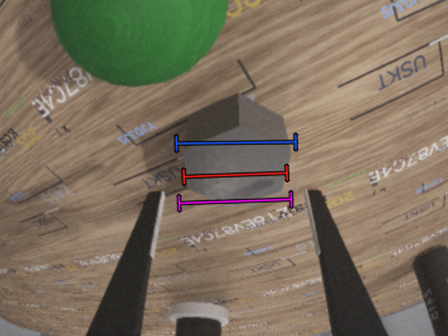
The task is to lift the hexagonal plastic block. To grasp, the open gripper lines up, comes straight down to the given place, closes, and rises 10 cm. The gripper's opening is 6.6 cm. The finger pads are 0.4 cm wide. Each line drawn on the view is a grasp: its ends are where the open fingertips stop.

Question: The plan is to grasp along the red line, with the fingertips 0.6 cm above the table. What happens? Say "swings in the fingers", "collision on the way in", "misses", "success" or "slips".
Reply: slips
